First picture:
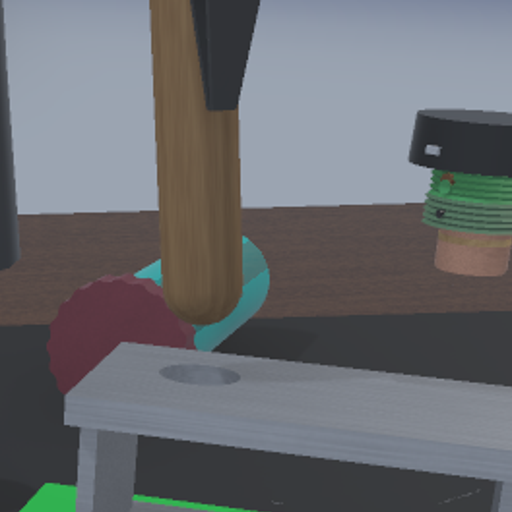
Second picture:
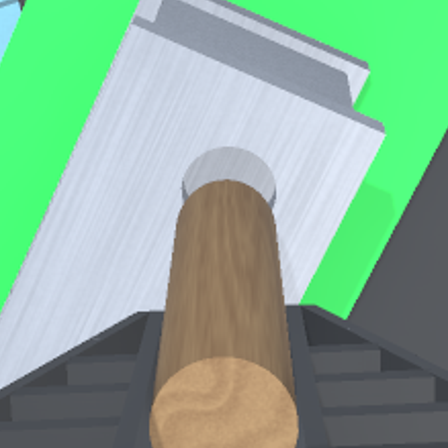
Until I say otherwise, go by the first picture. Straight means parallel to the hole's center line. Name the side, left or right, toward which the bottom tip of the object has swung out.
right
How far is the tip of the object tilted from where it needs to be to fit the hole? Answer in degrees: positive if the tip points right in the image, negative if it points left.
+7°
